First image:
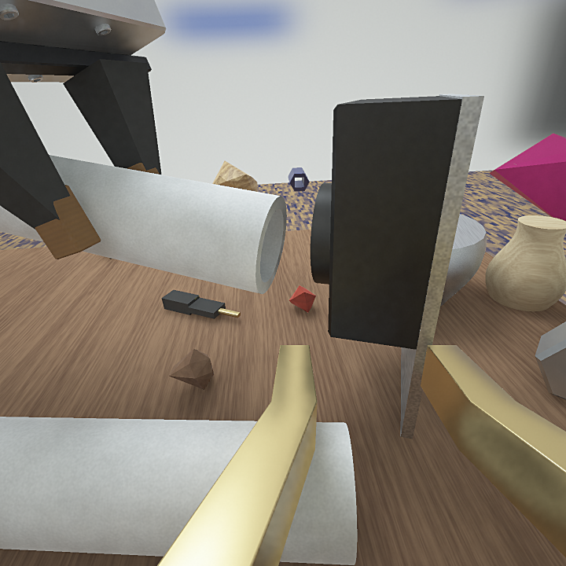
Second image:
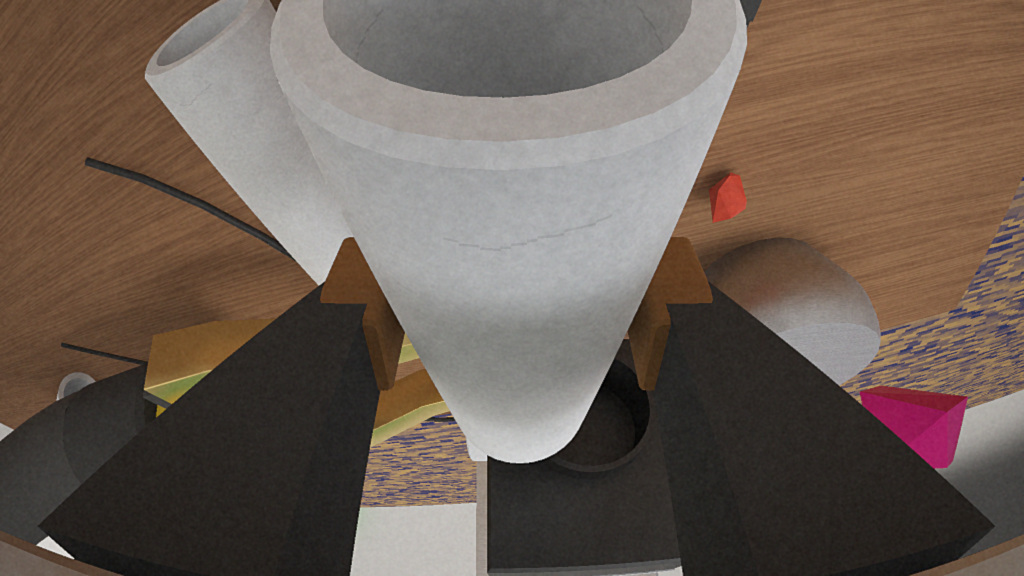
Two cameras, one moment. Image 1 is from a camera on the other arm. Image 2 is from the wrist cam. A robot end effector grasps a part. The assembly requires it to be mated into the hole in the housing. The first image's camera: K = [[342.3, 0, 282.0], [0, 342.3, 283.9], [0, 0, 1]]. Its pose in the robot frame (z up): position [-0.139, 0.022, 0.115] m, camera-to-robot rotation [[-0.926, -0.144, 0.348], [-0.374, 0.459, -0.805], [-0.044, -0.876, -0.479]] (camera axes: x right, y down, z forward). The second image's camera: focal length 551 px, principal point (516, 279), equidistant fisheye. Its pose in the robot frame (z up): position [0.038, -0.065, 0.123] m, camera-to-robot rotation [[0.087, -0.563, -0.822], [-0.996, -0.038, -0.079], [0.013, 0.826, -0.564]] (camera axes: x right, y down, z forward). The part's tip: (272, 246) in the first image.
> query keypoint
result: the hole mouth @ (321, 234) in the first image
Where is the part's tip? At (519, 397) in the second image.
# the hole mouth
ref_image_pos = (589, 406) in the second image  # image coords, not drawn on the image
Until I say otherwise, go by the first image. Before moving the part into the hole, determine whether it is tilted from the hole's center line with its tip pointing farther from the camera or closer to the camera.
Farther

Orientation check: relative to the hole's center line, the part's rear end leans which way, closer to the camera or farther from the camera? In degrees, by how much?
Closer, 4°

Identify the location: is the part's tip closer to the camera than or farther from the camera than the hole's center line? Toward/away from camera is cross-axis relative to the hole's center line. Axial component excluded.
Closer

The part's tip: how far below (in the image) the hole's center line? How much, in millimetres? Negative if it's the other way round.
5.6

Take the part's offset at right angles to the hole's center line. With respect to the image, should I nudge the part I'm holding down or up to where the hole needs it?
up

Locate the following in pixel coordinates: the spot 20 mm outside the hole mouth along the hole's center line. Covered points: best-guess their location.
(272, 230)

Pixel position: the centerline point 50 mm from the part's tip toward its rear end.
(145, 219)

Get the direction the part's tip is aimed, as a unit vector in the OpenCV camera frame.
[0.96, 0.22, -0.19]

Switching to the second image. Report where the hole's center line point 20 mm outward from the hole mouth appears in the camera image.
(599, 377)

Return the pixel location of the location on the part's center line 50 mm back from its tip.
(517, 325)

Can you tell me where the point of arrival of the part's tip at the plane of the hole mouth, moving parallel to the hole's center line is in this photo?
(519, 414)

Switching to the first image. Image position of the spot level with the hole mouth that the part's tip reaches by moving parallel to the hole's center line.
(309, 249)

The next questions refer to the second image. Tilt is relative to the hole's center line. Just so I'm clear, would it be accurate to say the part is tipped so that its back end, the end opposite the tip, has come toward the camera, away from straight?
Yes
